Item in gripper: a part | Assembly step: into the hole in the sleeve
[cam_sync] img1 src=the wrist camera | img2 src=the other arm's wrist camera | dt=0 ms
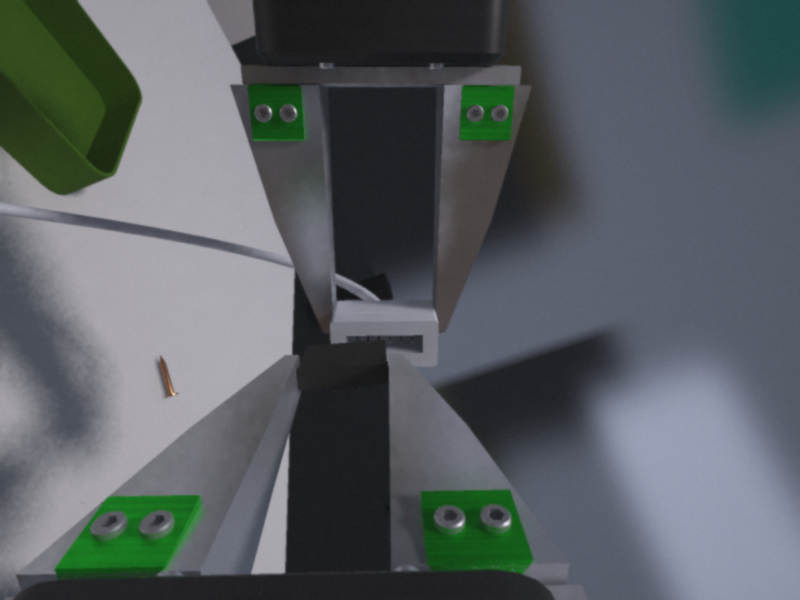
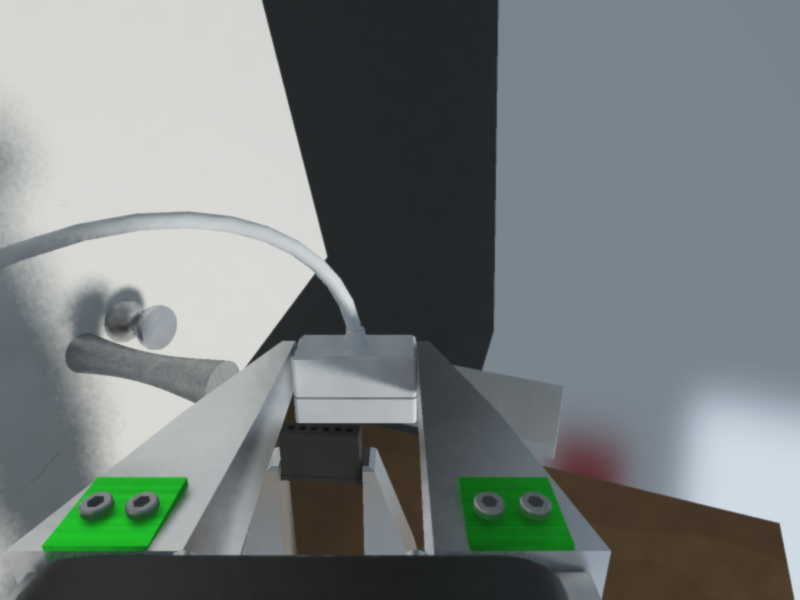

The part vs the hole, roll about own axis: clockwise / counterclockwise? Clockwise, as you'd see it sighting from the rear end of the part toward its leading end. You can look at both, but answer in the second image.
counterclockwise
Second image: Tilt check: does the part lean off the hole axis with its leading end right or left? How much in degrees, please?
0°
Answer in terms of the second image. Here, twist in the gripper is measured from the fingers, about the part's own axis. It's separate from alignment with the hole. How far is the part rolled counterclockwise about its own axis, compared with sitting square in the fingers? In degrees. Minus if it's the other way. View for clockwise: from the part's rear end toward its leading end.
4
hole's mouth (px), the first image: [384, 344]
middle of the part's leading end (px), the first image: [347, 350]
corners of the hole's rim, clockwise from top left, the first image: [345, 335], [423, 335], [422, 352], [346, 353]
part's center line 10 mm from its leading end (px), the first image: [345, 363]
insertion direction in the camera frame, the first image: [-0.03, -0.33, 0.94]
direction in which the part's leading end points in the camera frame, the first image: [-0.03, -0.33, 0.94]
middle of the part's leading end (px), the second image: [320, 428]
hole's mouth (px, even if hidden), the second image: [358, 408]
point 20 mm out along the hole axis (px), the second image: [359, 456]
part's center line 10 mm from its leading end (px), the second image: [321, 452]
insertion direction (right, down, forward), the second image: [0.00, -0.94, -0.33]
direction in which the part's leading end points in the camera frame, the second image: [0.00, -0.95, -0.33]
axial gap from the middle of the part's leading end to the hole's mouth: 7.7 mm
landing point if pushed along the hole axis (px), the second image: [318, 409]
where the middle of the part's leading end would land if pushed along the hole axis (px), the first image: [348, 342]
